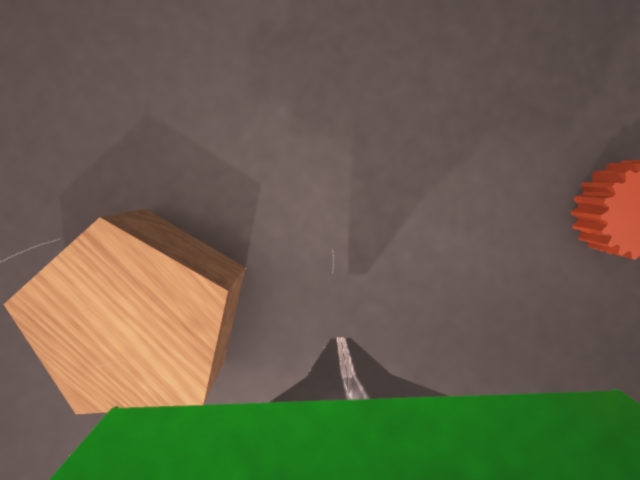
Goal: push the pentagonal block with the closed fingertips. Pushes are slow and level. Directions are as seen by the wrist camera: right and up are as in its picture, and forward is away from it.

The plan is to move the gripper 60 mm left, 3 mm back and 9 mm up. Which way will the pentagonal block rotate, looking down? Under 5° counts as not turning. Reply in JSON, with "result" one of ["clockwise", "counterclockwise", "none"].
{"result": "none"}

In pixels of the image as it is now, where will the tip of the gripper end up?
(191, 329)

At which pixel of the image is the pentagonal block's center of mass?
(144, 313)

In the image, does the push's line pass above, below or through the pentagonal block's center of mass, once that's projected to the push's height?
Through it

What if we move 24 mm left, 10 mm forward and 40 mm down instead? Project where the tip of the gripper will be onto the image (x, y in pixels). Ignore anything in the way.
(285, 429)

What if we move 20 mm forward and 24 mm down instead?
(337, 382)

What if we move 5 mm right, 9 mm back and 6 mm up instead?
(356, 340)

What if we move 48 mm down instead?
(340, 465)
